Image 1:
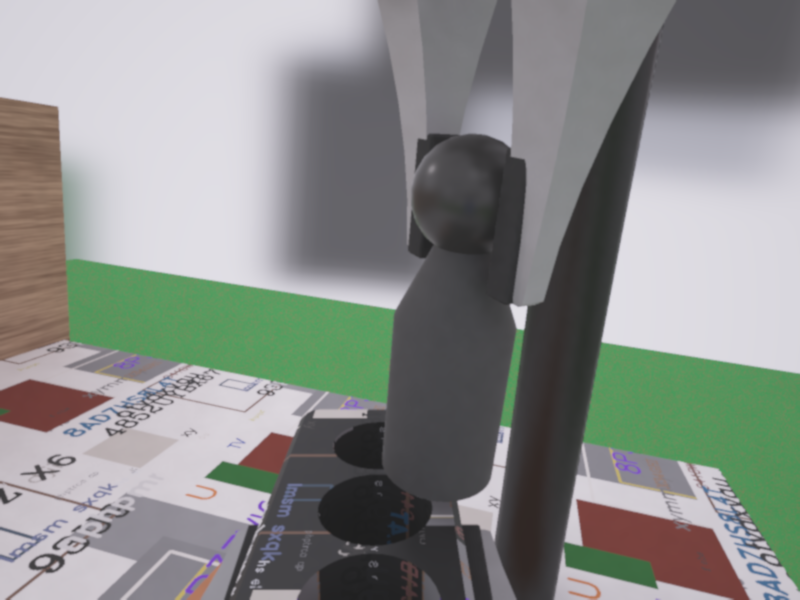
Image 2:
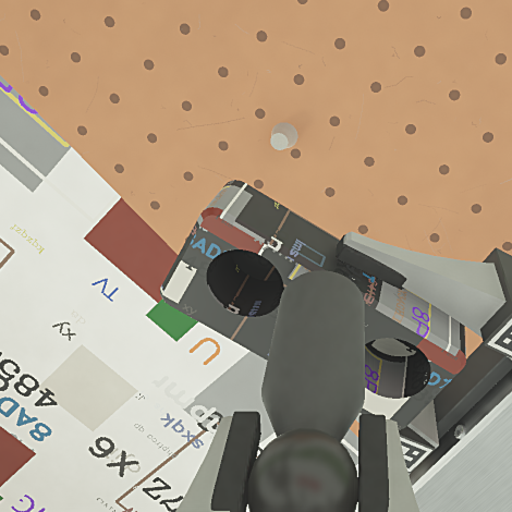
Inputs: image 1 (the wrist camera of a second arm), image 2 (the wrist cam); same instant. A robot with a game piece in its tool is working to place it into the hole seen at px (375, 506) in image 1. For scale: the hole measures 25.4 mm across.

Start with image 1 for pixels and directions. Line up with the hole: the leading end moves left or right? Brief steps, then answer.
Leading end at (436, 464), hole at (375, 506)
Gap along the axis ≈ 7.4 mm
Pushed straight in, it lands at (436, 492)
Its miss has a component of 60.7 px right
Scale that way ≈ 4.4 px/mm
Offset = 60.7 / 4.4 = 13.8 mm
Answer: left
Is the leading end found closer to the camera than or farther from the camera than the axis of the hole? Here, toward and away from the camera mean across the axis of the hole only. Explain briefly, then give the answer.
Image 1: leading end at (436, 464), hole at (375, 506)
Image 2: leading end at (322, 305), hole at (319, 327)
Let g be the gap along the axis, d the offset away from image 1's camera, and s the offset to the right in image 1
s ≈ 13.8 mm
In image 1 it looks 8.5 mm out along the axis: 0.82 g + 0.58 d - 0.04 s = 8.5
In image 2 it looks -1.2 mm across the axis (right is positive): -0.96 d + 0.27 s = -1.2
Solving: g = 7.4 mm, d = 5.1 mm
Answer: farther
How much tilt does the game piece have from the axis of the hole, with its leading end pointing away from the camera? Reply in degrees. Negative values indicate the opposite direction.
7
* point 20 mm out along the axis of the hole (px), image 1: (374, 424)
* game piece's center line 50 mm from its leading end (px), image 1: (463, 253)
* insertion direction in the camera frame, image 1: [0.00, 0.97, 0.24]
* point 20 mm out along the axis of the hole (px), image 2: (305, 371)
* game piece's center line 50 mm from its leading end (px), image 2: (308, 442)
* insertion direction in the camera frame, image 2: [0.14, -0.42, 0.90]
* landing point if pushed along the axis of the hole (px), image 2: (327, 290)
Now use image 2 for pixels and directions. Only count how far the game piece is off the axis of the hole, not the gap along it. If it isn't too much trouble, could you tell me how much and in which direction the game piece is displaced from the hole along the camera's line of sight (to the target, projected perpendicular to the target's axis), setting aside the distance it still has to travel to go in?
14.7 mm toward the camera
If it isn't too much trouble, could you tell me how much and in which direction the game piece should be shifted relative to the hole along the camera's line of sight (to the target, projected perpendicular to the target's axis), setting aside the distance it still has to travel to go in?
14.7 mm away from the camera
